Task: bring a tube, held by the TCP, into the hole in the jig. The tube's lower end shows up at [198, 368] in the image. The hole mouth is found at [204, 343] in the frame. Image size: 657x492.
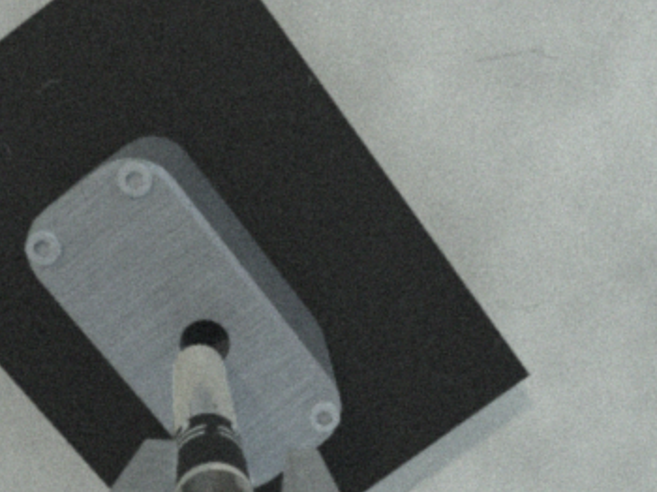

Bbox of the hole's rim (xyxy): [179, 319, 230, 367]
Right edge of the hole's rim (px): [230, 347]
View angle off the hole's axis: 18°
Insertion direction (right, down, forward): [-0.09, -0.22, 0.97]
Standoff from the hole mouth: 10.0 mm
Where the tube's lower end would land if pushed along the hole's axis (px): [200, 351]
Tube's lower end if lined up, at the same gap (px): [202, 360]
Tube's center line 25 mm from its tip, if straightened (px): [190, 420]
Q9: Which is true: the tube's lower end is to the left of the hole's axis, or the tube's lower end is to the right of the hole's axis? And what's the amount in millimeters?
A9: Left, 0.6 mm
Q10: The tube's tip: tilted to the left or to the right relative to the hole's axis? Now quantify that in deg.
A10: Left, 3°
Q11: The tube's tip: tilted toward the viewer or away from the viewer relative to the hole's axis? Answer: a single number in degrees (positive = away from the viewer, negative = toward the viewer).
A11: 7
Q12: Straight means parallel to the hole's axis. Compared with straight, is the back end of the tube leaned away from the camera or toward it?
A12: Toward the camera
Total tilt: 7°
